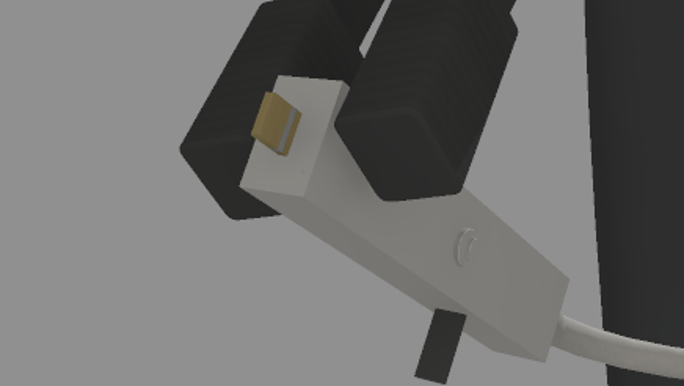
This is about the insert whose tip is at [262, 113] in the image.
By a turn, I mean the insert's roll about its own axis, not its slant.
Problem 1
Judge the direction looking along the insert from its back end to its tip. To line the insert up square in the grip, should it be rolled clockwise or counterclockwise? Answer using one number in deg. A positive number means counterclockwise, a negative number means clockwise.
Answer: -13

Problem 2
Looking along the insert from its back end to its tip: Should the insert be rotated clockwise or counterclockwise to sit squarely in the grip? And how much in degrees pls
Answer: 13° clockwise

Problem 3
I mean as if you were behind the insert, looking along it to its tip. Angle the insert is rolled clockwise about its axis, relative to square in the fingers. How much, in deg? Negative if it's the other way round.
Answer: -13
